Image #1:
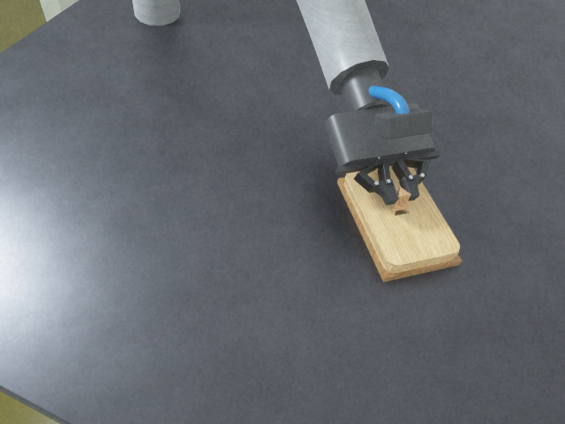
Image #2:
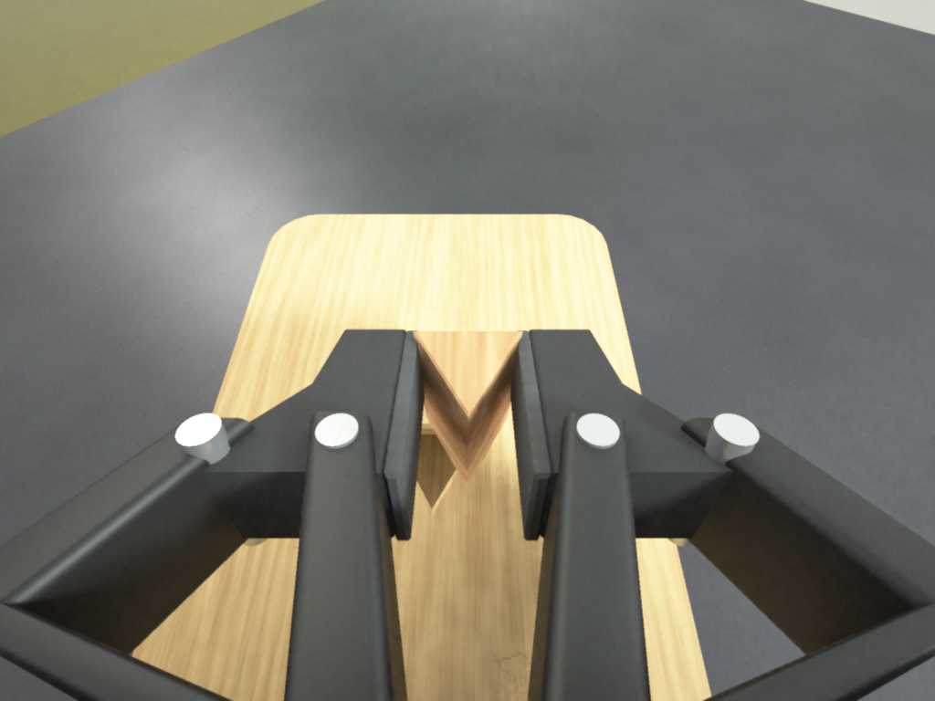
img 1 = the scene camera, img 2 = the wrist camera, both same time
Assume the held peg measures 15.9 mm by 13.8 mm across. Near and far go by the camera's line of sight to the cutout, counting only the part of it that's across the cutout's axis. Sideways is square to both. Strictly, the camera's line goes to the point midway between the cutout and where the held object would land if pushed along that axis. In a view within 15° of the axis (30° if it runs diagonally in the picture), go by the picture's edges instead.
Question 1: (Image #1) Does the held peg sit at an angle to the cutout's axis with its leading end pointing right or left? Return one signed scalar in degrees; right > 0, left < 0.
0

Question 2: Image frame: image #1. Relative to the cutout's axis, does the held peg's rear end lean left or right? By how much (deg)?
0 degrees

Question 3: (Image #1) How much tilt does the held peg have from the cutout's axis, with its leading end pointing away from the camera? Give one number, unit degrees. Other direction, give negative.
1

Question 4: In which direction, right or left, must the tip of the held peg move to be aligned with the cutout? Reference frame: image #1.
right

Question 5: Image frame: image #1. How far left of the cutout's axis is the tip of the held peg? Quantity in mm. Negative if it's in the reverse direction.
5

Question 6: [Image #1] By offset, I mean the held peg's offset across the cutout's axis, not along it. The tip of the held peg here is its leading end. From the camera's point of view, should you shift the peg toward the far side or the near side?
The far side

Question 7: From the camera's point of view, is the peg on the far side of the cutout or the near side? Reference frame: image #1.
The near side

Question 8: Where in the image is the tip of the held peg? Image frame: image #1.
(396, 207)

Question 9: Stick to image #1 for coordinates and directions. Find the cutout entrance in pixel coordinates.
(400, 210)

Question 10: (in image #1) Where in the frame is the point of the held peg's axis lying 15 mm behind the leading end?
(400, 199)

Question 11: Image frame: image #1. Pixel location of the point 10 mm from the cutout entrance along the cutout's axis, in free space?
(402, 205)

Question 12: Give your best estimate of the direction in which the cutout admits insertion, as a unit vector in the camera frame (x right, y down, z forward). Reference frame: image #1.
[-0.08, 0.62, 0.78]

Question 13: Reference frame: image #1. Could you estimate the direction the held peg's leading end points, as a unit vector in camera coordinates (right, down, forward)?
[-0.08, 0.60, 0.80]

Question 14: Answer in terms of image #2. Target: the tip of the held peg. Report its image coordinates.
(466, 439)

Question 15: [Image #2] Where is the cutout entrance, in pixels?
(433, 452)

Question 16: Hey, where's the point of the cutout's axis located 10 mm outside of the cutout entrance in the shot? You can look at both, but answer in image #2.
(430, 432)

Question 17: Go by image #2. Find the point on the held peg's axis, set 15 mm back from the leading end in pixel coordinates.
(467, 402)

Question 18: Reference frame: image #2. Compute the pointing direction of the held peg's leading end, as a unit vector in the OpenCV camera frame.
[-0.01, 0.56, 0.83]

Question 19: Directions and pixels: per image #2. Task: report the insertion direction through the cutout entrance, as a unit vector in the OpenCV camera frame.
[0.00, 0.55, 0.84]

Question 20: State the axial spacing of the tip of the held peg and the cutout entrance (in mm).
7

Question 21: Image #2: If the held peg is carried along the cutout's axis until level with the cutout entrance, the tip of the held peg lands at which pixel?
(467, 452)

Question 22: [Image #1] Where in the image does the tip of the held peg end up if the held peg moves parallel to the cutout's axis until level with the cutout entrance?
(395, 211)
